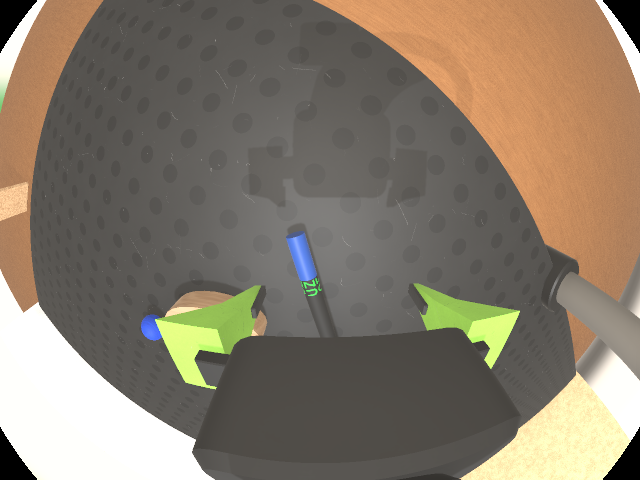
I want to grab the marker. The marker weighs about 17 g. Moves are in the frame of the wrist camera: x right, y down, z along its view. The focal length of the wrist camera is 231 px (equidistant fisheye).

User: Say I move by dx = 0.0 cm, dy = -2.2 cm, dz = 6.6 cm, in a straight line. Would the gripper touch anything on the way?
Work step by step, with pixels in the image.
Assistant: Path of the gripper's tip: (338, 290) to (332, 247)
Height above the table: 7.9 cm to 0.9 cm
Nothing is in the way.
Answer: No.
